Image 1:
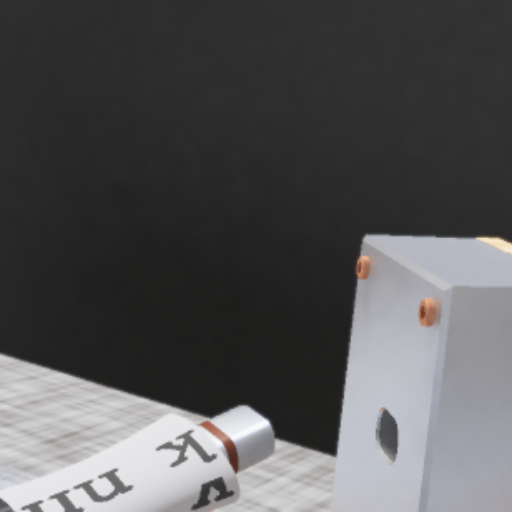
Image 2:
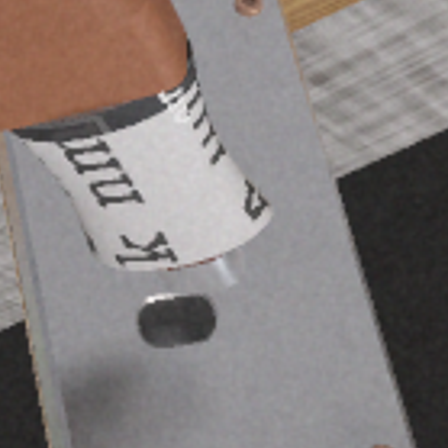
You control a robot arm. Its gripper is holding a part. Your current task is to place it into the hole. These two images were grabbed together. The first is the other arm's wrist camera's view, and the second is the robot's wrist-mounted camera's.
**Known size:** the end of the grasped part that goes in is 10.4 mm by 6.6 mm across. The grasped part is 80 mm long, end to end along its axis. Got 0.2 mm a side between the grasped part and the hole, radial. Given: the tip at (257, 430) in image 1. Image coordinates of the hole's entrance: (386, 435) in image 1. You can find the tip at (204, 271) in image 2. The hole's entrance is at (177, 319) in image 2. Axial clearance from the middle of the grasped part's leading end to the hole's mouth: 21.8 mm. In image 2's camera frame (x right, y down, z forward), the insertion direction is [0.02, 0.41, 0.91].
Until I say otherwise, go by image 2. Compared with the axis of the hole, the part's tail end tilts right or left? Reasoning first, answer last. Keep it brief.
Tip at (204, 271)
50 mm back along its center line: (47, 12)
If it were straight, that would be at (268, 57)
The difference has a component of 229.2 px left
At about 10.61 px/mm, that's 229.2 / 10.61 = 21.6 mm
Its tail end leans asin(21.6 / 50) = 26° that way, so its tip points right
Answer: Left
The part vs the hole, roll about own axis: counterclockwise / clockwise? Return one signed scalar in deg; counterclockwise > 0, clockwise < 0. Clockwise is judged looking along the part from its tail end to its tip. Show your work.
Across its tip, its midline runs from (166, 278) to (243, 263)
Matched to the hole, that would run from (167, 284) to (242, 257)
So it's rolled about 10° clockwise
Answer: -10
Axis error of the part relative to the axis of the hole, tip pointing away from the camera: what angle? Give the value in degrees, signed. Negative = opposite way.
-2
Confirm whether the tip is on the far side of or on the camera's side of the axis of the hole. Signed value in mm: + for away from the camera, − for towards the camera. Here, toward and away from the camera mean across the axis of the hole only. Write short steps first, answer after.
Image 2: tip at (204, 271), hole at (177, 319)
Image 1: tip at (257, 430), hole at (386, 435)
Let g be the gap along the axis, d the offset away from image 2's camera, and s the offset to the right in image 2
s ≈ 1.7 mm
In image 2 it looks 6.7 mm out along the axis: 0.37 g + 0.93 d - 0.01 s = 6.7
In image 1 it looks 20.6 mm out along the axis: 0.95 g + 0.24 d + 0.21 s = 20.6
Solving: g = 21.7 mm, d = -1.4 mm
Answer: -1.4
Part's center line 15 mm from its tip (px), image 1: (168, 471)
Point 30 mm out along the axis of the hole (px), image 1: (202, 448)
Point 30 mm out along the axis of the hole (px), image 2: (202, 229)
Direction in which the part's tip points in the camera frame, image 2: [0.42, 0.52, 0.74]
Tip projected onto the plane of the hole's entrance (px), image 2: (186, 331)
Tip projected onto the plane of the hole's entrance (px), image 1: (386, 422)
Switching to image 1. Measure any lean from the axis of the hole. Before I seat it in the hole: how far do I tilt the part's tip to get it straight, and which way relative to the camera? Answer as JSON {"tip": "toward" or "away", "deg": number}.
{"tip": "toward", "deg": 16}
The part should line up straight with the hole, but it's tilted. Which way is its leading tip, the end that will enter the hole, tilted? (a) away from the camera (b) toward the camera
a
